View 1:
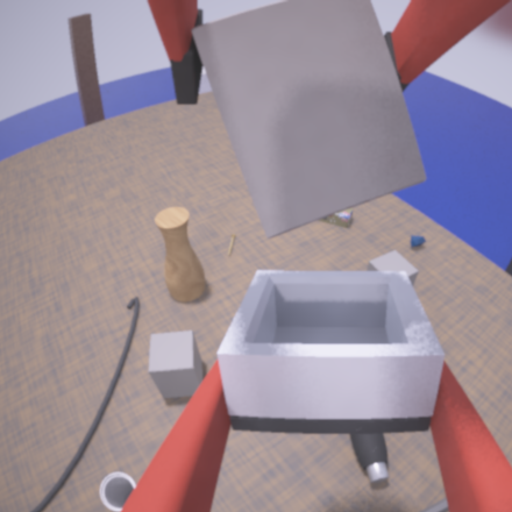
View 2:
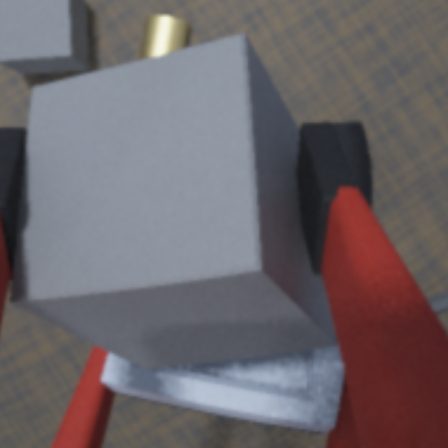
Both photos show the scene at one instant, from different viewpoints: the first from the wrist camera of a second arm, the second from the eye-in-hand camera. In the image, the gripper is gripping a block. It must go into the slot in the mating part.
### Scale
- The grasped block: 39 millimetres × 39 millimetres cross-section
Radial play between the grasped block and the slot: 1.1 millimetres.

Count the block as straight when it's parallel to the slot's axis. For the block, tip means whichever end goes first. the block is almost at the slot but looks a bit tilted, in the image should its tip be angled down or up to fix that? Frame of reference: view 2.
its tip should be angled up.
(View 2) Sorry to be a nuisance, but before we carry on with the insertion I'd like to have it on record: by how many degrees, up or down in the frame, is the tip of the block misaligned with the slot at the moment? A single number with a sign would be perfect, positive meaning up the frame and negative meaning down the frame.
-3.3°
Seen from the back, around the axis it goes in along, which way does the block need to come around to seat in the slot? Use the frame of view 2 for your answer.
Clockwise
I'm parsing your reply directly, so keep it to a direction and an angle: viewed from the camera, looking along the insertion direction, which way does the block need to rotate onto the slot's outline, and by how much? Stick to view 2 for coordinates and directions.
clockwise 14.4°
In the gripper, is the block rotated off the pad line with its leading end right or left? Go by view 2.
Right
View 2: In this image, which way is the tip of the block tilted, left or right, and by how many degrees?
Right, 17.8 degrees
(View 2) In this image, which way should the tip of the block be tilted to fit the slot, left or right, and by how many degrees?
Left, 17.8 degrees
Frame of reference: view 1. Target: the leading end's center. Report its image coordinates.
(330,198)
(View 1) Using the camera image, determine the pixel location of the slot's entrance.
(331,304)
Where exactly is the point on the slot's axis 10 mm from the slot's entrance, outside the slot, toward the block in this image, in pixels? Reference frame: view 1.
(331,273)
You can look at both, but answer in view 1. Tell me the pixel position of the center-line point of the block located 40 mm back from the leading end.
(282,58)
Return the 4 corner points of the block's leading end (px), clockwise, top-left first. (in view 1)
(260,213), (370,173), (424,182), (270,238)
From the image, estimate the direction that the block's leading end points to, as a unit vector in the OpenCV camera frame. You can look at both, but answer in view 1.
[0.31, 0.87, 0.38]
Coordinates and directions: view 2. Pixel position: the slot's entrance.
(240,296)
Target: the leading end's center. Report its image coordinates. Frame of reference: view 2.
(234,267)
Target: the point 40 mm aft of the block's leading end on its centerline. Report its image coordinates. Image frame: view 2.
(152,189)
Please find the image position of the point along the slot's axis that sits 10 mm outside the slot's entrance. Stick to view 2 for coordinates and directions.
(240,285)
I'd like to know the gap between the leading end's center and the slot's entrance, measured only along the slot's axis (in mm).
32.8 mm
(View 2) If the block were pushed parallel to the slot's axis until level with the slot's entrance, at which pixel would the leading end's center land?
(237,305)
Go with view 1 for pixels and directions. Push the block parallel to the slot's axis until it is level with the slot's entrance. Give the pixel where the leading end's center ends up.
(330,307)
